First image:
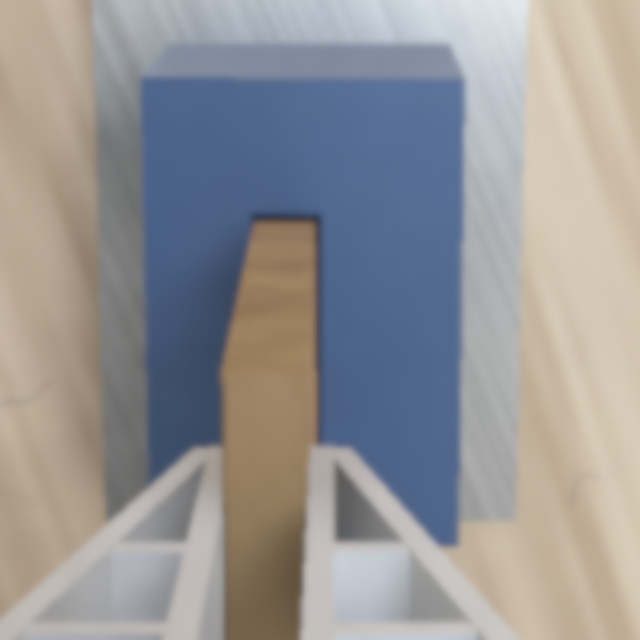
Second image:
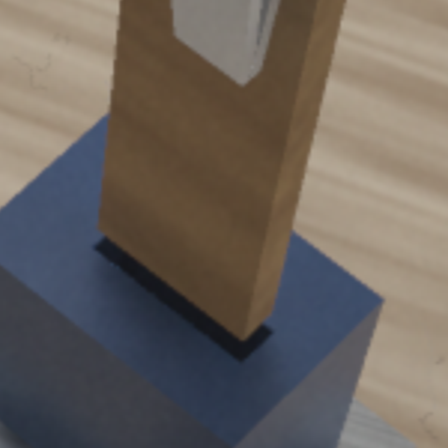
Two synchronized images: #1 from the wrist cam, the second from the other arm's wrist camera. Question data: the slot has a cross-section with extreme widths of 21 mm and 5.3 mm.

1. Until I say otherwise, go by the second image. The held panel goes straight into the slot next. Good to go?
Yes. It's lined up and straight, so guide it straight in.
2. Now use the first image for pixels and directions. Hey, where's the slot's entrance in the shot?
(286, 346)
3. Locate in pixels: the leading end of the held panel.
(285, 350)
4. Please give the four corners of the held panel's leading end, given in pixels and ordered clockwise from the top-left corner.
(254, 221), (315, 221), (316, 476), (256, 476)
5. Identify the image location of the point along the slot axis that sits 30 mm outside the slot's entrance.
(274, 437)
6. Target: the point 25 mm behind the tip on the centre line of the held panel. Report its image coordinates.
(278, 424)
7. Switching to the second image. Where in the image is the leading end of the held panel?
(183, 272)
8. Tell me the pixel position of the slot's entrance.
(182, 288)
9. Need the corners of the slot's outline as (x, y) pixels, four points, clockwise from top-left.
(93, 247), (125, 217), (273, 331), (241, 361)
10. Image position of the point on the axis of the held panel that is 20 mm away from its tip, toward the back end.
(203, 152)
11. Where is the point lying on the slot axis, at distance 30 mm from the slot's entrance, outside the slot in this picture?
(213, 107)
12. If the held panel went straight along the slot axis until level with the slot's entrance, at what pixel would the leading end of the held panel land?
(181, 287)
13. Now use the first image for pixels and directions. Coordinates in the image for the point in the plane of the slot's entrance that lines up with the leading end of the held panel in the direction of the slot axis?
(286, 343)
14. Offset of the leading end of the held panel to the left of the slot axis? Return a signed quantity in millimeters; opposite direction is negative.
0.0
